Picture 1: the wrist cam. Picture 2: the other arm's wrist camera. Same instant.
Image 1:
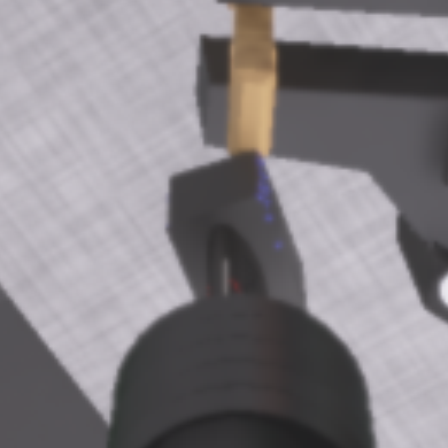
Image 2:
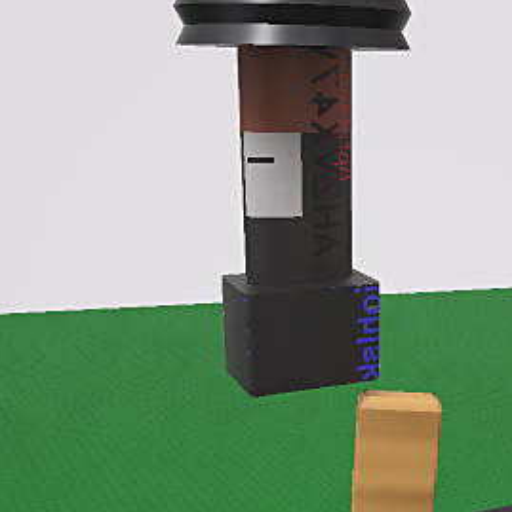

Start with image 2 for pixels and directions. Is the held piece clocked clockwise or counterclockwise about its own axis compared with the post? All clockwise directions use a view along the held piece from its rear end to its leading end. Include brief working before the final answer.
Across its leading end, its midline runs from [236, 384] to [363, 367]
Matched to the post, that would run from [234, 375] to [369, 376]
So it's rolled about 23° counterclockwise
Answer: Counterclockwise
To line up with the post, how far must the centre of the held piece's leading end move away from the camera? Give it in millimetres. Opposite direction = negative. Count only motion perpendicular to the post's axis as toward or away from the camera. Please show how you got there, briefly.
Image 2: leading end at [302, 375], post at [400, 394]
Image 1: leading end at [236, 222], post at [251, 117]
Let g be the gap along the axis, d the offset away from image 2's camera, and s the offset to the right in image 2
s ≈ -9.7 mm
In image 2 it looks 1.2 mm out along the axis: 0.95 g + 0.31 d + 0.02 s = 1.2
In image 1 it looks -1.2 mm across the axis (right is positive): -1.0 d + 0.08 s = -1.2
Solving: g = 1.3 mm, d = 0.4 mm
Answer: -0.4
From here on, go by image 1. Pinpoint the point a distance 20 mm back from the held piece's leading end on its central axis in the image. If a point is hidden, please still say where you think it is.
[240, 339]
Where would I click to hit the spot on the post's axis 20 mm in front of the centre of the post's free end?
[250, 208]
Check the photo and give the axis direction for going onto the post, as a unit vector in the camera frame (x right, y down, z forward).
[-0.01, -0.38, 0.92]
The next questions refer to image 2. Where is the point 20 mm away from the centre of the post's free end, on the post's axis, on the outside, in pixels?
[415, 189]
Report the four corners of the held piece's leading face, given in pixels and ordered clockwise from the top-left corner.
[224, 371], [346, 355], [381, 380], [250, 399]
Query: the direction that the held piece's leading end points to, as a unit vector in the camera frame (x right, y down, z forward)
[-0.02, 0.95, 0.33]
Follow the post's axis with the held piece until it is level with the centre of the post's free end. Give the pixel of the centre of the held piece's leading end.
[301, 387]
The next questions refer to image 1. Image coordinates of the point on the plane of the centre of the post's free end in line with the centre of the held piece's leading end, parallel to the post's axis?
[237, 216]
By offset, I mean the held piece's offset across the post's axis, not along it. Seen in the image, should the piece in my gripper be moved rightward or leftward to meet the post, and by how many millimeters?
Rightward, 1.1 mm
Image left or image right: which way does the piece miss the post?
Image left
